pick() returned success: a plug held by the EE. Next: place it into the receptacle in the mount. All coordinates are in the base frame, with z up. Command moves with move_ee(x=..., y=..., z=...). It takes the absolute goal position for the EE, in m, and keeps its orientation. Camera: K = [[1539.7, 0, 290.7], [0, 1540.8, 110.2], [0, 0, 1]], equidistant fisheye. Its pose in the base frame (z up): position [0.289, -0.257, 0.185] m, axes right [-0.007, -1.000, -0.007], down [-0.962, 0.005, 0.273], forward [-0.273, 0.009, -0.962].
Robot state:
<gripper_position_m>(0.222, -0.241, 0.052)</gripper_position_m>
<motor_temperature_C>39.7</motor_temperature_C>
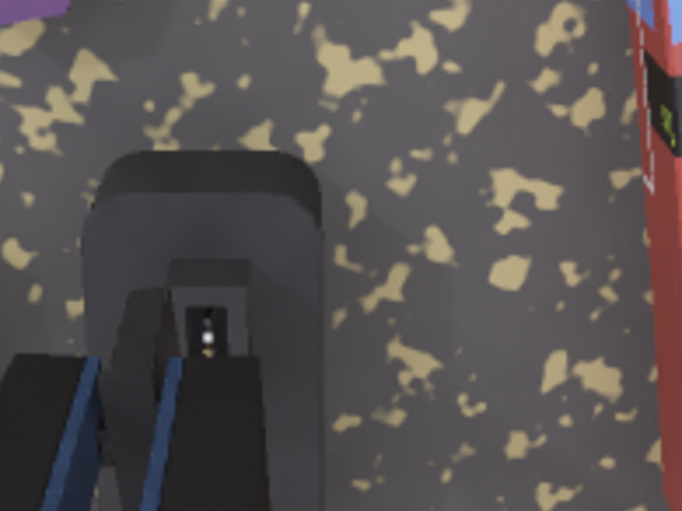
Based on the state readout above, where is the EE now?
(0.222, -0.241, 0.052)
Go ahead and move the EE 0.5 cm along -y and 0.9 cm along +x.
move_ee(x=0.231, y=-0.246, z=0.052)
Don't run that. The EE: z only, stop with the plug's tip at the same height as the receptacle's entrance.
move_ee(x=0.222, y=-0.241, z=0.042)
